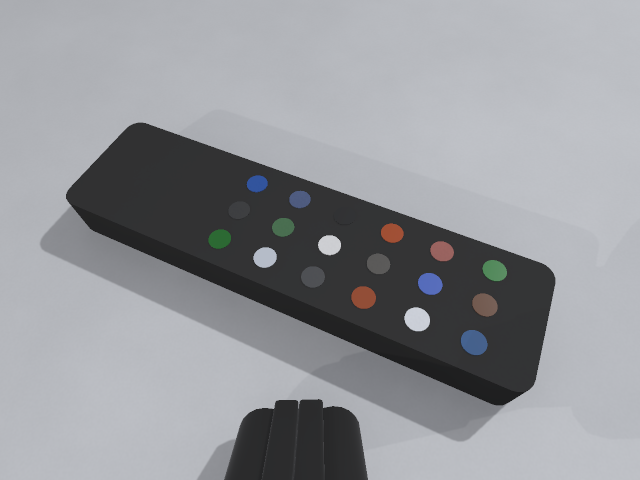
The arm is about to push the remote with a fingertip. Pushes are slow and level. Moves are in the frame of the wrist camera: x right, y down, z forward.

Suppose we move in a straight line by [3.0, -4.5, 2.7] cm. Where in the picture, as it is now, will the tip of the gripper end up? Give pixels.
[393, 258]

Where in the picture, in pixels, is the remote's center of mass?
[296, 245]

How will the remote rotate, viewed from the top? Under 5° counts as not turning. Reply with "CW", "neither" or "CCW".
CCW

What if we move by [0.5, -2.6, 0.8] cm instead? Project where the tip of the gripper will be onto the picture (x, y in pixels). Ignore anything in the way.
[319, 327]
